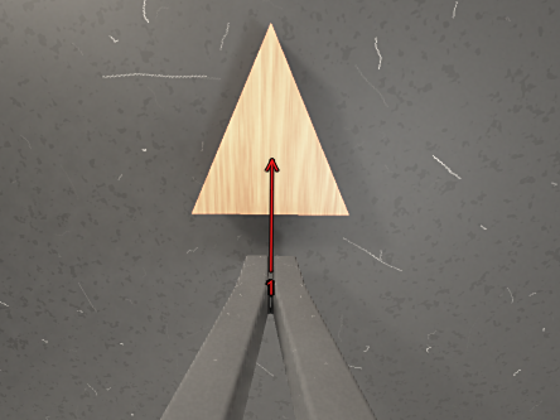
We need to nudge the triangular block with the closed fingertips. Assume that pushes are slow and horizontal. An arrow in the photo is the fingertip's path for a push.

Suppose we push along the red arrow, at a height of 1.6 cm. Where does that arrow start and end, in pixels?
From [270, 271] to [272, 160]

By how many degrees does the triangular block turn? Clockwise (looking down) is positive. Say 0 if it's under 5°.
0
